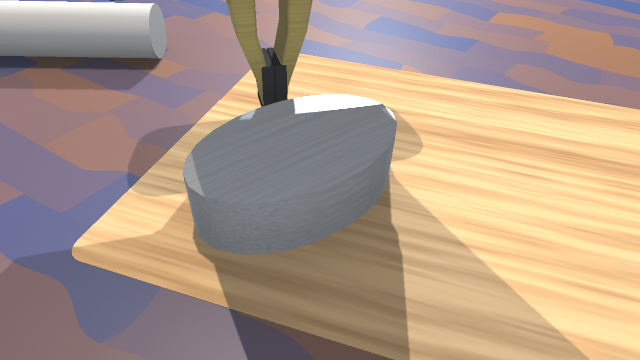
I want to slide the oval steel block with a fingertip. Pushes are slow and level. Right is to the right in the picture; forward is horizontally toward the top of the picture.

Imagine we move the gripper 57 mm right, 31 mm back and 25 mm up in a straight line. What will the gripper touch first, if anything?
The oval steel block
